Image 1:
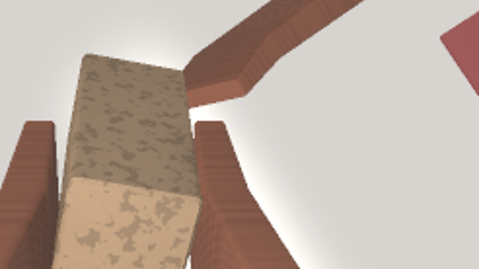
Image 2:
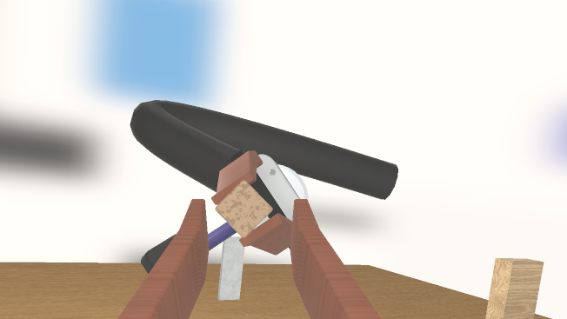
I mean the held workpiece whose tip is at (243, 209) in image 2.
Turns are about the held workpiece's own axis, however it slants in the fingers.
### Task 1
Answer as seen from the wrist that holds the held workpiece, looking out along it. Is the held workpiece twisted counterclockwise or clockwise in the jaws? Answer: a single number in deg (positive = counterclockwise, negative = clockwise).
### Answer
-11.1
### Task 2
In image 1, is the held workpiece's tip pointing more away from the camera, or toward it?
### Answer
away
